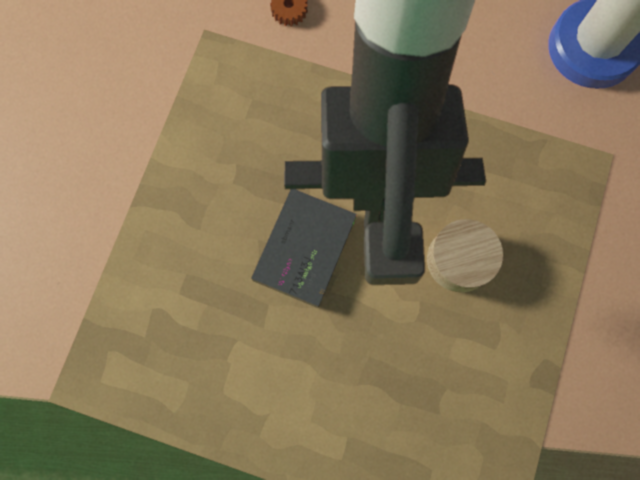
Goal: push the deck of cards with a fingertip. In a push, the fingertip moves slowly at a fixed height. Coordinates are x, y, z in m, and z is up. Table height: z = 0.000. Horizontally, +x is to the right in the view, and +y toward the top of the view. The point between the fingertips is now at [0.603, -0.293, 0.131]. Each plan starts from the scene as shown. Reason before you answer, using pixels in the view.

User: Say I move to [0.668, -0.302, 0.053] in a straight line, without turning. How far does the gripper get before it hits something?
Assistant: Path of the gripper's tip: [374, 231] to [444, 264]
Height above the table: 0.131 m to 0.053 m
Nothing is in the way.
Answer: All the way

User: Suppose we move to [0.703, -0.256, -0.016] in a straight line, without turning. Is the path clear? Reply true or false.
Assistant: Path of the gripper's tip: [374, 231] to [465, 229]
Height above the table: 0.131 m to -0.016 m
After 0.121 m, a finger hits the cylinder at [447, 225].
Answer: false

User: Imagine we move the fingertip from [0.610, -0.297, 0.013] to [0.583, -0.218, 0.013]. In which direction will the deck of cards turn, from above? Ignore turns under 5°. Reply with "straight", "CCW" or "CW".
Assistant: Center of mass: [304, 247]
Path: [371, 266] to [341, 182]
Looking along the push, its line passes 0.052 m right of the center of mass.
Pushing on the right turns it counterclockwise.
Answer: CCW

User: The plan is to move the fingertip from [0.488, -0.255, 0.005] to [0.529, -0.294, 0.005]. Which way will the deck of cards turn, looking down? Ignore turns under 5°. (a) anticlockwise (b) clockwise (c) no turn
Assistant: Center of mass: [304, 247]
Path: [239, 223] to [282, 264]
Looking along the push, its line passes 0.025 m right of the center of mass.
Pushing on the right turns it counterclockwise.
Answer: a

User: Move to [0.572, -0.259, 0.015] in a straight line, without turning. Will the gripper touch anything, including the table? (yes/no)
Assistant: Path of the gripper's tip: [374, 231] to [329, 224]
Height above the table: 0.131 m to 0.015 m
After 0.119 m, a finger hits the deck of cards at [332, 216].
Answer: yes

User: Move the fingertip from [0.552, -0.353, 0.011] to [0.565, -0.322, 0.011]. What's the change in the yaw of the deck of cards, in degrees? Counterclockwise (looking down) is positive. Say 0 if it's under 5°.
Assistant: Center of mass: [304, 247]
Path: [307, 328] to [321, 293]
Looking along the push, its line passes 0.031 m right of the center of mass.
Pushing on the right turns it counterclockwise.
Answer: 15
